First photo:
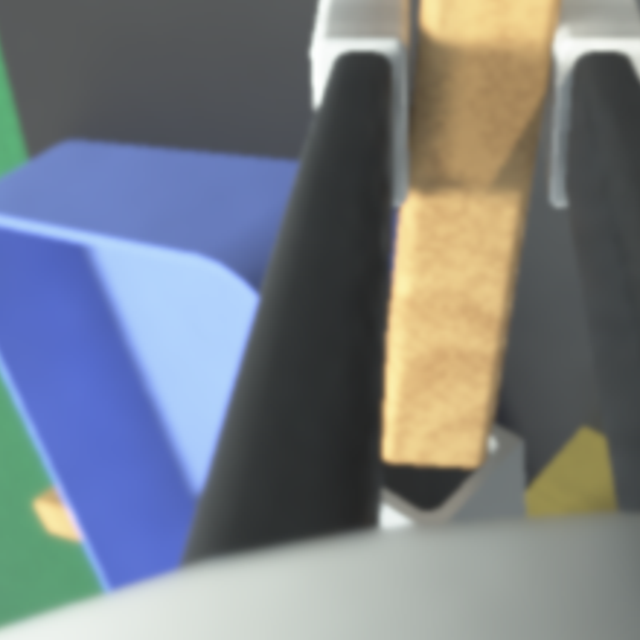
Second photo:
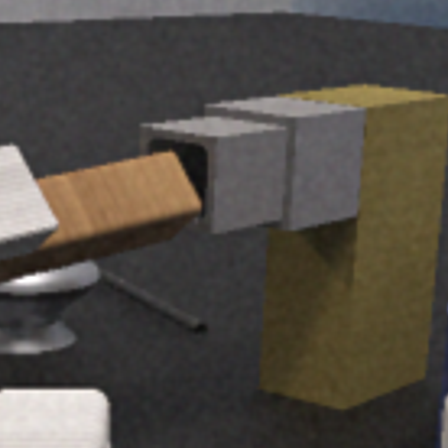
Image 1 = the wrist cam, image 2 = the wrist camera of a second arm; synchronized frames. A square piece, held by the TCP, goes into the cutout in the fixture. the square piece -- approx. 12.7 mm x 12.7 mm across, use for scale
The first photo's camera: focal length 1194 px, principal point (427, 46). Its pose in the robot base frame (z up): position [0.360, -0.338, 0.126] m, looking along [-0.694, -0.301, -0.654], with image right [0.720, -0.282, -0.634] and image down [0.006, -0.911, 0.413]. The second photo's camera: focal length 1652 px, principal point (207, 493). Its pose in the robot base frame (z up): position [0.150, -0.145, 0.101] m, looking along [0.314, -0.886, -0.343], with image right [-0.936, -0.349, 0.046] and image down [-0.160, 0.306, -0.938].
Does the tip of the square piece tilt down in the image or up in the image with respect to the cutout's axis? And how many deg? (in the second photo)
up, 2°

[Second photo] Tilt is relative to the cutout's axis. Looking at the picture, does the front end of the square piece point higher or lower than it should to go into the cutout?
higher

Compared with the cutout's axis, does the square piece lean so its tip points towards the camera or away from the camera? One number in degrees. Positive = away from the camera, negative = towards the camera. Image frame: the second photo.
-9
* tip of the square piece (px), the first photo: (433, 422)
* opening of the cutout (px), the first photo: (423, 452)
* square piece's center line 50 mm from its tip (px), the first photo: (478, 77)
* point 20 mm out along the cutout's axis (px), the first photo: (410, 327)
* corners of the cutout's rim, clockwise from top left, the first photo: (342, 462), (416, 393), (503, 442), (431, 518)
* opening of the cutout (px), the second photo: (176, 179)
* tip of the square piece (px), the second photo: (168, 196)
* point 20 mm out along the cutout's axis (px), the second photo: (105, 191)
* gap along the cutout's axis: 2.5 mm
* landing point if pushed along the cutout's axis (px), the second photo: (177, 195)
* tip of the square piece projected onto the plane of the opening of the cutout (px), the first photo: (435, 437)

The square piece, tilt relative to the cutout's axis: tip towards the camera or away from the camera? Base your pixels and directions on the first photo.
away

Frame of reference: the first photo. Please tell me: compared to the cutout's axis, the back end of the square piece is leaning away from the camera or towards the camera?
towards

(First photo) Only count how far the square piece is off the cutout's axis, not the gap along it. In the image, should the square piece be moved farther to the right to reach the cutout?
No

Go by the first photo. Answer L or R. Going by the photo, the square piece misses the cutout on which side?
R
